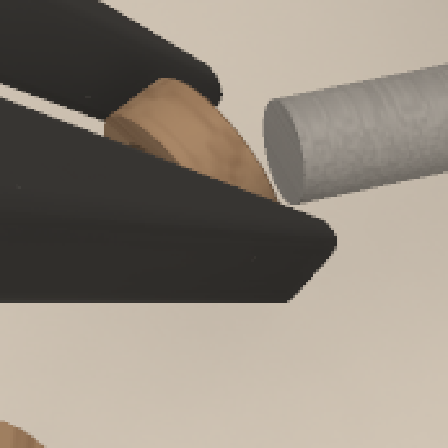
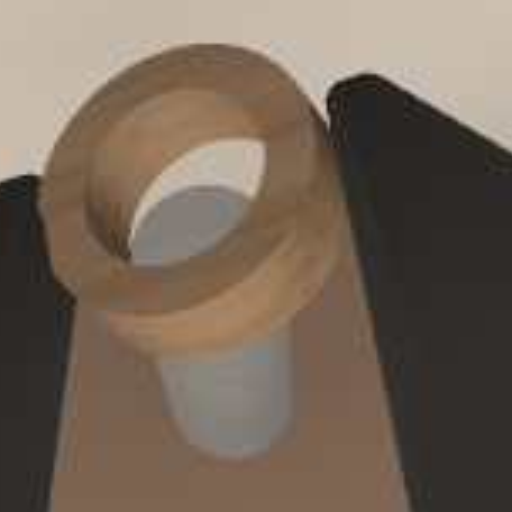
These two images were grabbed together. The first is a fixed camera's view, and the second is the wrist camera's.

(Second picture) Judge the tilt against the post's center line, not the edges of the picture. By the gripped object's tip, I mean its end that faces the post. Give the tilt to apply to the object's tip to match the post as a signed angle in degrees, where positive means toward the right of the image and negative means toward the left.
-20°
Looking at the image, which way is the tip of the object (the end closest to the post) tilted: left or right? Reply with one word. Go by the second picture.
right
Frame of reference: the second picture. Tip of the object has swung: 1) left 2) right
2
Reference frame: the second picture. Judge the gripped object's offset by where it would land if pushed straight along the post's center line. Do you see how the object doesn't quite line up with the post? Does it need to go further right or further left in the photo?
It needs to go further left.
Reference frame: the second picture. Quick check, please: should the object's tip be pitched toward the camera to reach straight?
No
